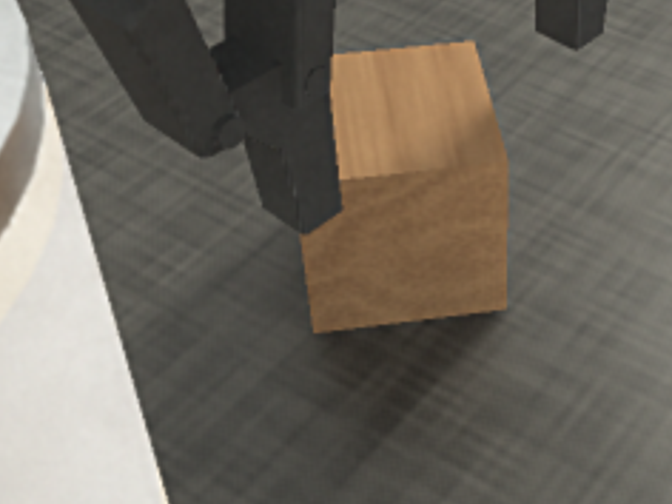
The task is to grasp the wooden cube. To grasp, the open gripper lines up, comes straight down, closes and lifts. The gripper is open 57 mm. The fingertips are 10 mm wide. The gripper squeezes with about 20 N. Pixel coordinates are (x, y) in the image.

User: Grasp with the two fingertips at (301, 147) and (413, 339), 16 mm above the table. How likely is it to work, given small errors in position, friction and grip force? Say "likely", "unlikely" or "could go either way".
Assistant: could go either way
